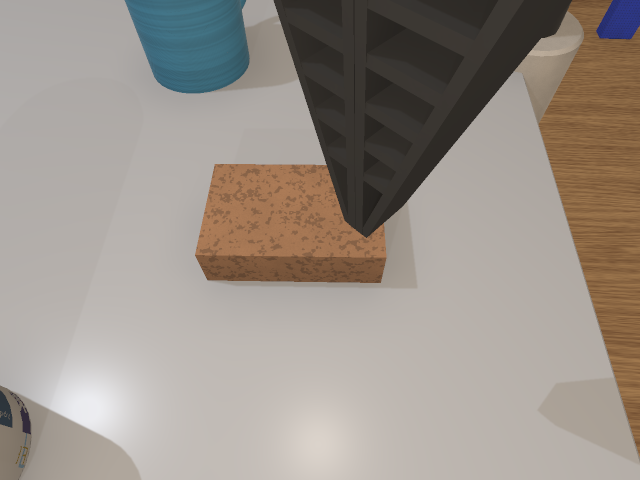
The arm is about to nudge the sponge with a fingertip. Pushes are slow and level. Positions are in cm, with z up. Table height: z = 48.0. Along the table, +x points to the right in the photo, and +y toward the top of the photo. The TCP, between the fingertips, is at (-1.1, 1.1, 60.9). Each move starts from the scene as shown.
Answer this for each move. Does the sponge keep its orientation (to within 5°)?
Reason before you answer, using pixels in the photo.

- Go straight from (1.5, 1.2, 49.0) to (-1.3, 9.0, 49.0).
Center of mass: (295, 221)
Path: (402, 345) to (345, 226)
Looking along the push, its line passes 3.0 cm right of the center of mass.
Pushing on the right turns it counterclockwise.
Answer: No

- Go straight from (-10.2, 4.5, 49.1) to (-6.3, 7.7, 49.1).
Center of mass: (295, 221)
Path: (194, 290) to (265, 244)
Looking along the push, its line passes 0.1 cm left of the center of mass.
The fingertip meets that side 49° from head-on, so it slides along it, and the force ends up left of the center of mass.
That turns it clockwise.
Answer: No
